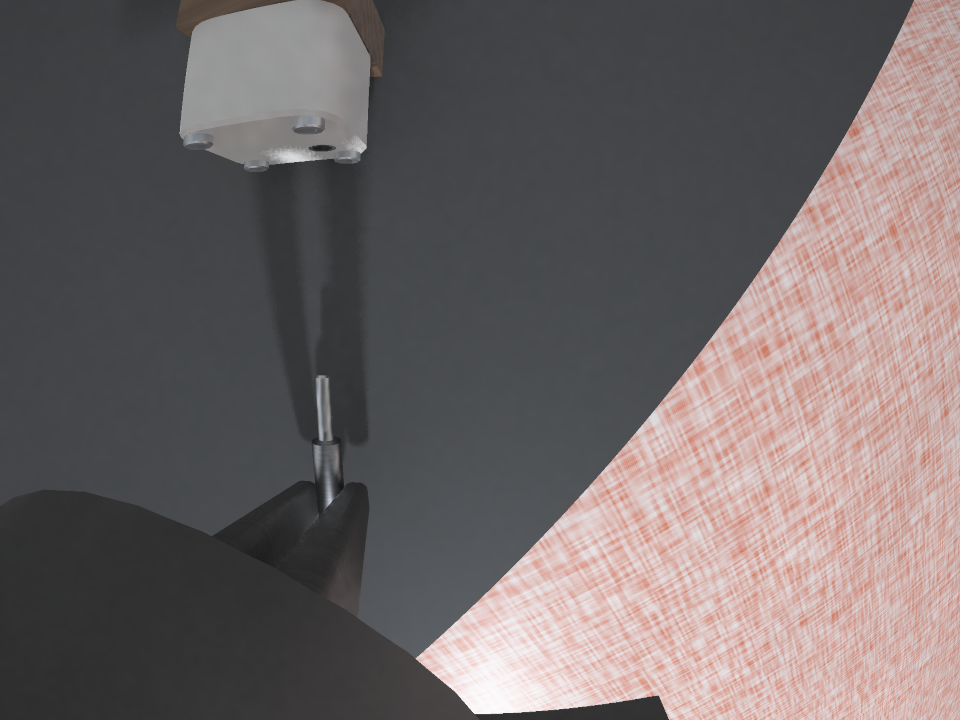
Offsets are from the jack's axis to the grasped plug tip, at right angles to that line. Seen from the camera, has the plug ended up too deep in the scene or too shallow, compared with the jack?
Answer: Too deep
